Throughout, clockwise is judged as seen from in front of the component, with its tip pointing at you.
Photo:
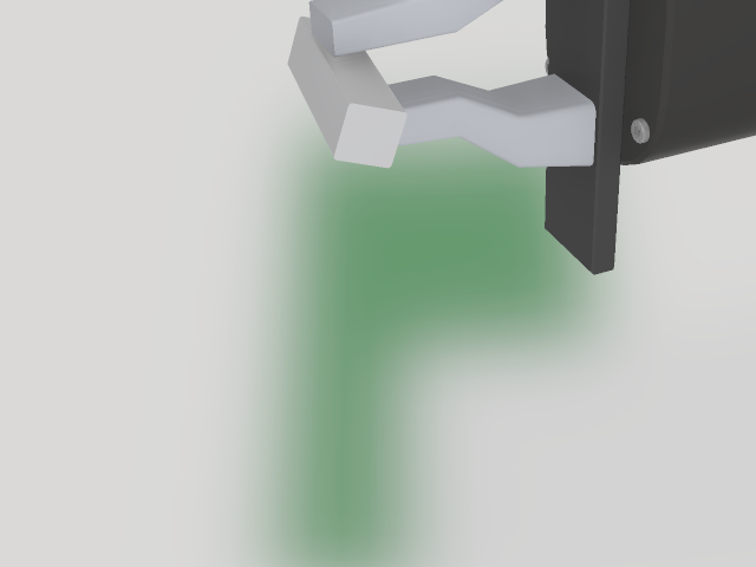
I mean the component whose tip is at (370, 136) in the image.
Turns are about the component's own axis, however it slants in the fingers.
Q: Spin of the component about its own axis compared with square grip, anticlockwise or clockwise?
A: Clockwise

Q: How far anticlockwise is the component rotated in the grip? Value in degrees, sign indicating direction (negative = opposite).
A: -20

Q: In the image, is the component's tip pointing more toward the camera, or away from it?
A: Toward
